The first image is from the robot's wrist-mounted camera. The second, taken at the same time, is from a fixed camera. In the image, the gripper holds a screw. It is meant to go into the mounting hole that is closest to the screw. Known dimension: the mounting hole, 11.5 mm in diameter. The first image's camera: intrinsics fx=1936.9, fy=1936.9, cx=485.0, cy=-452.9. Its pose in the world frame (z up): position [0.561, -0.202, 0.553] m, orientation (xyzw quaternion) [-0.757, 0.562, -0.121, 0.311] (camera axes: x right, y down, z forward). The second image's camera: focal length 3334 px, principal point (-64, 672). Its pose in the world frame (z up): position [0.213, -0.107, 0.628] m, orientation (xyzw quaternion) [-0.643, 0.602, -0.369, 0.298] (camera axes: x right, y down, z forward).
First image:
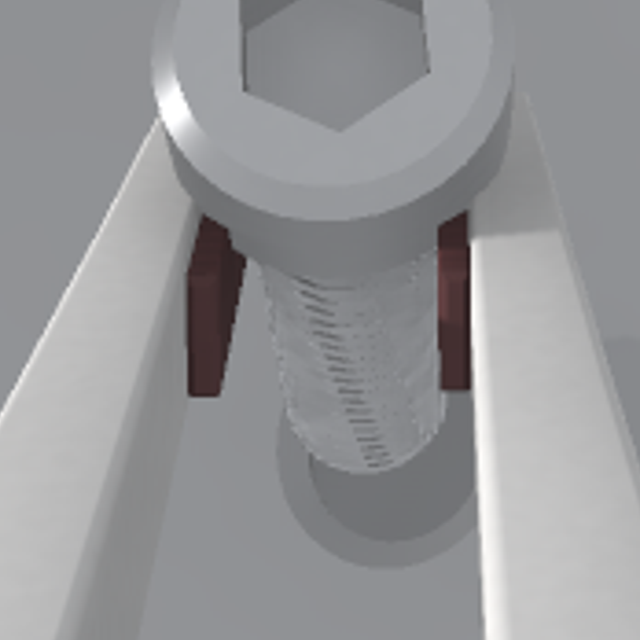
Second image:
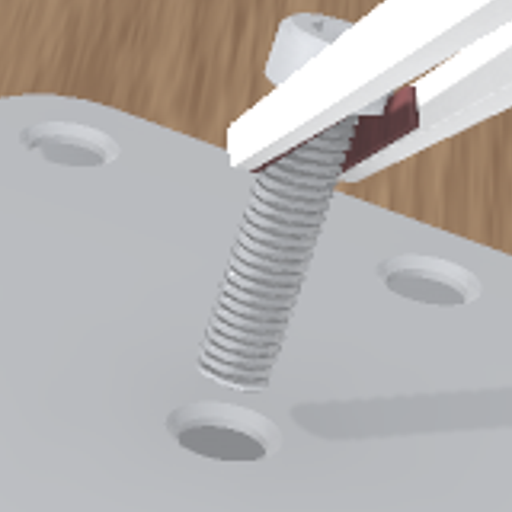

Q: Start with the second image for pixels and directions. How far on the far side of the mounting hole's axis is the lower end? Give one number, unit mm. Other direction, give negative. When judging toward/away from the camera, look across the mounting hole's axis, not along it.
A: +0.7

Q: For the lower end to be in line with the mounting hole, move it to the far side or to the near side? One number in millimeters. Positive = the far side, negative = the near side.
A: -0.7

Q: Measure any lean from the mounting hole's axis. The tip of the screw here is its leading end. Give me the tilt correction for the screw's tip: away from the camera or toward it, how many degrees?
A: Away from the camera, 8°

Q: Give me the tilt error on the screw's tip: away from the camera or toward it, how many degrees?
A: Toward the camera, 8°

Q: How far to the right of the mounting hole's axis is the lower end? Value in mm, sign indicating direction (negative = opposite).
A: -0.4

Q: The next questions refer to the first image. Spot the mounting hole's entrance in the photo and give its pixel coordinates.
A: (392, 435)

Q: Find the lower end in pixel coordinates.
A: (366, 390)

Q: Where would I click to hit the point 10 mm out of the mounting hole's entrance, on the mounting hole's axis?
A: (357, 393)

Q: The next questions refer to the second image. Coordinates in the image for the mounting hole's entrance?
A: (224, 431)

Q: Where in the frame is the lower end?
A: (231, 375)

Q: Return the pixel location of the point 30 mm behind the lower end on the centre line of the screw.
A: (305, 152)

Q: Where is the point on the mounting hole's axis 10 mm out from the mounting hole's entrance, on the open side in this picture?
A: (237, 361)

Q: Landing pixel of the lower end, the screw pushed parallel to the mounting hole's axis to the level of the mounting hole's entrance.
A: (221, 428)

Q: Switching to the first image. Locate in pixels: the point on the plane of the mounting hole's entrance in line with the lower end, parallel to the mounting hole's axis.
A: (392, 422)
